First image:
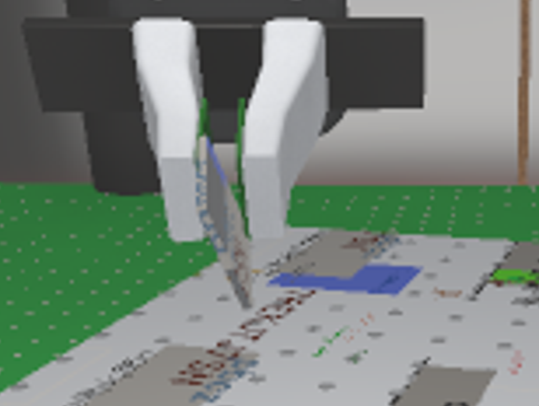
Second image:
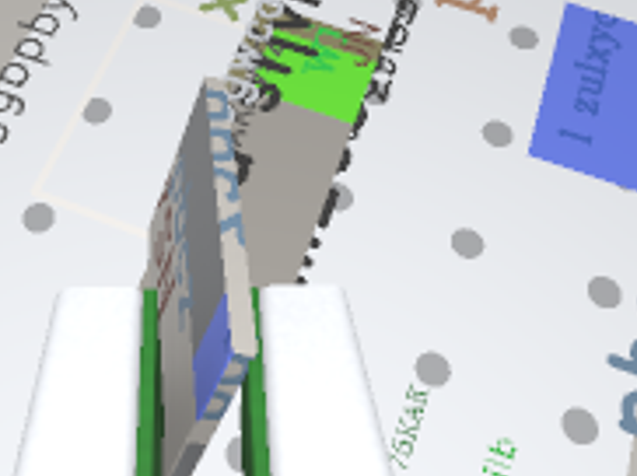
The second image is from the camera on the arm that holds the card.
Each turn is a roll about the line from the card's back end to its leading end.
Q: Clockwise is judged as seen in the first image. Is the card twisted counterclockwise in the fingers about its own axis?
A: Yes
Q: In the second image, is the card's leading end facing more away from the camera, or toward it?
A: Away
